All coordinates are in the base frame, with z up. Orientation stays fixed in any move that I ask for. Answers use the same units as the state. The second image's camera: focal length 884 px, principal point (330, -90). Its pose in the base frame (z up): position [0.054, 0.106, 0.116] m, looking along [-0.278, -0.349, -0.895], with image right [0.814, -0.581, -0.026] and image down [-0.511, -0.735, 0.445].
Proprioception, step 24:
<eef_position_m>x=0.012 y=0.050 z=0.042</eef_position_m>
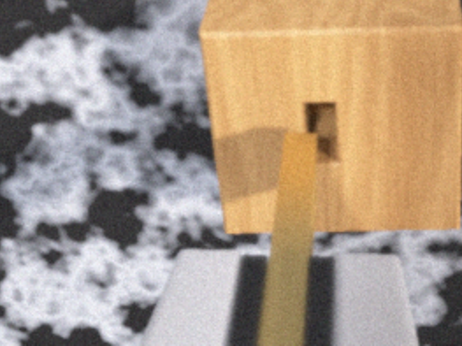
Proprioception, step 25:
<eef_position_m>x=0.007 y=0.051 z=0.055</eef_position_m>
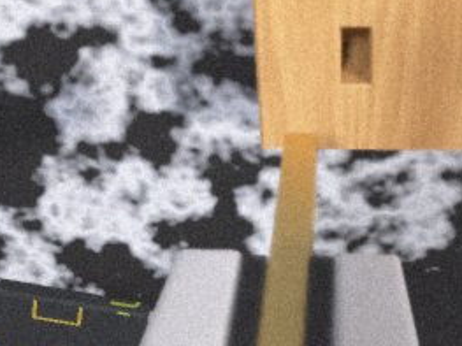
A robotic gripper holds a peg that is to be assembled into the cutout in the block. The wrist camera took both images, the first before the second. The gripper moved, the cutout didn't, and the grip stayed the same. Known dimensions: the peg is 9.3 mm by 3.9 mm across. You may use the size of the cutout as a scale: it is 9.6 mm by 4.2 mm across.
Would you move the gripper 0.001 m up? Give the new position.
x=0.007 y=0.051 z=0.056
